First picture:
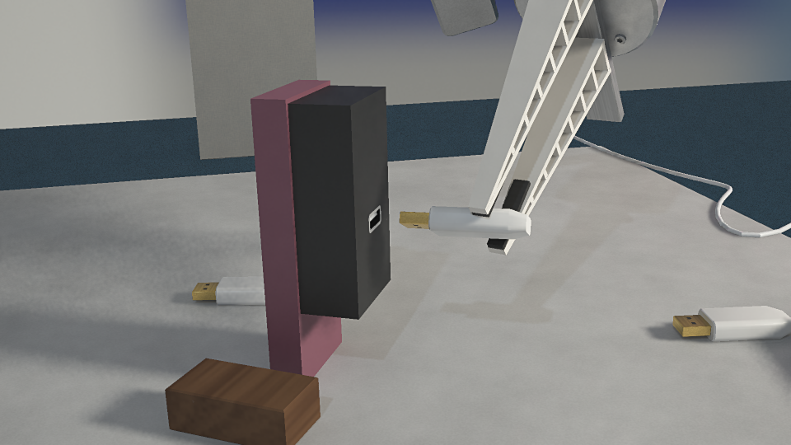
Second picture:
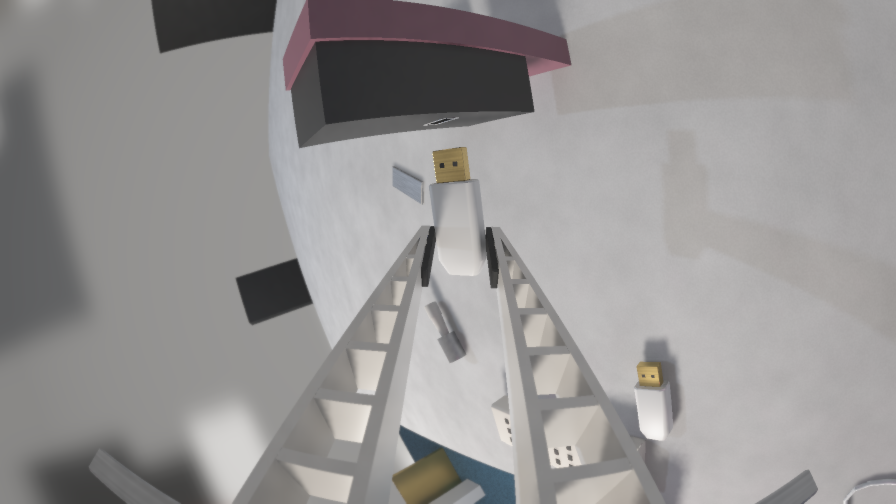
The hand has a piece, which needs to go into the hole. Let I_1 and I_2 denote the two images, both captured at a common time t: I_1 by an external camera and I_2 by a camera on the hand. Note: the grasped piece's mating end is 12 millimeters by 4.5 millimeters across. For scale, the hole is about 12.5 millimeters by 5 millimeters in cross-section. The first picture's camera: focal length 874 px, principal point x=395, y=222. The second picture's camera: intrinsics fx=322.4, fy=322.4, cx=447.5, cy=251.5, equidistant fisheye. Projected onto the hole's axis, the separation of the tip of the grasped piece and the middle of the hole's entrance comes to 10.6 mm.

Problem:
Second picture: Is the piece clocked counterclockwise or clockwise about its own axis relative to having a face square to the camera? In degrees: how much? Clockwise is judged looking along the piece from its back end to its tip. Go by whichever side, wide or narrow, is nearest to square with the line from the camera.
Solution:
Counterclockwise, 27°

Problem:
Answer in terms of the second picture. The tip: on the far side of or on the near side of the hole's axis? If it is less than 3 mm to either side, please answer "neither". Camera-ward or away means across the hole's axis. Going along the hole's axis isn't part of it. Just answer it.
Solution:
neither

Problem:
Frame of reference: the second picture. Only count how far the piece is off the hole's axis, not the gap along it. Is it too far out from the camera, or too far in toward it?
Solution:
Too far in toward the camera, 1.7 mm.

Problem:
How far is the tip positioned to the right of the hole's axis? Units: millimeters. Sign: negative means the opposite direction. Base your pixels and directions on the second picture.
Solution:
1.5

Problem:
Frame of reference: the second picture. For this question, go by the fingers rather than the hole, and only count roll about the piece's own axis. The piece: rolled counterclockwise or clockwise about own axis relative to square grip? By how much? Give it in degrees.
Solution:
Counterclockwise, 25°

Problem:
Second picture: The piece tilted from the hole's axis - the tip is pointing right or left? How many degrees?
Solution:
Right, 1°

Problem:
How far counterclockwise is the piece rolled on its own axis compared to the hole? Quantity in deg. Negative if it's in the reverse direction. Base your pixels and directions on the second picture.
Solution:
-27
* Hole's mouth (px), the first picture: x=374, y=219
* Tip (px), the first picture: x=403, y=219
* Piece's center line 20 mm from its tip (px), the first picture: x=455, y=222
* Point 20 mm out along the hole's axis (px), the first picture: x=426, y=222
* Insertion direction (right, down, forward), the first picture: [-0.96, -0.07, 0.28]
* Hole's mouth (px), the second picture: x=440, y=121
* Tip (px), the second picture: x=449, y=148
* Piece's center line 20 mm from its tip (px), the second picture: x=456, y=202
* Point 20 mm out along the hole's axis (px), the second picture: x=448, y=174
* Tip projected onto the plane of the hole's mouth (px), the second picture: x=444, y=120
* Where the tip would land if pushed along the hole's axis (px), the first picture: x=376, y=218
